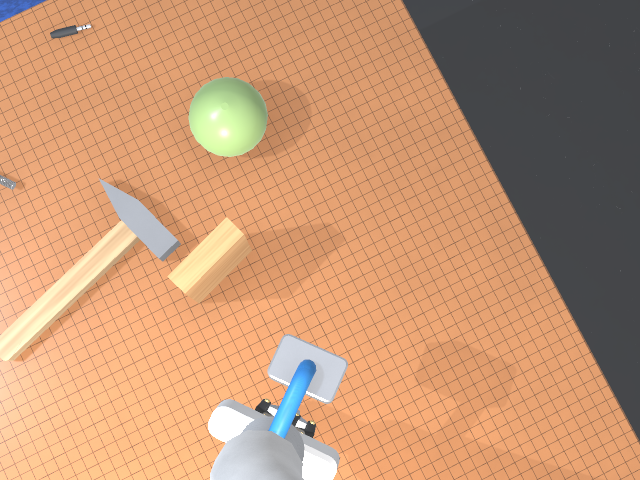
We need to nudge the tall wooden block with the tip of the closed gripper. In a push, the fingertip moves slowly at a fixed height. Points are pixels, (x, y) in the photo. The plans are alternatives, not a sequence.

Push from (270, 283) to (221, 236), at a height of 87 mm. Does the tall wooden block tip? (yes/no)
yes

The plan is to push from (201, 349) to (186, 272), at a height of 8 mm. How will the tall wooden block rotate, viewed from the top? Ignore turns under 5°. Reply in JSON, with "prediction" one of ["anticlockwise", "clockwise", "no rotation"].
{"prediction": "clockwise"}

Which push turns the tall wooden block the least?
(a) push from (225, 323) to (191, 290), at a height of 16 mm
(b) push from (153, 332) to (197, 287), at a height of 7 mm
(b)
